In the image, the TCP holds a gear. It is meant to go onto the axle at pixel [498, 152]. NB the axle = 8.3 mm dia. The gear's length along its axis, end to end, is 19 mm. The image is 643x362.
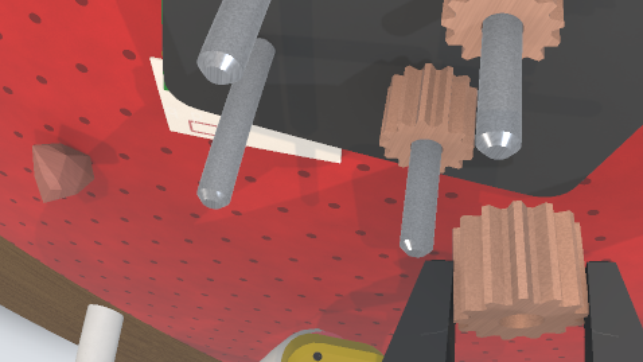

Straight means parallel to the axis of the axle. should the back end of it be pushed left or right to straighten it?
left
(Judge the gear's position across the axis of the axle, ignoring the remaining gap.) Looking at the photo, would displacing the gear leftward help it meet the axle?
Yes
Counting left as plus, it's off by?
-3.8 mm
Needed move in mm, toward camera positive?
21.0 mm
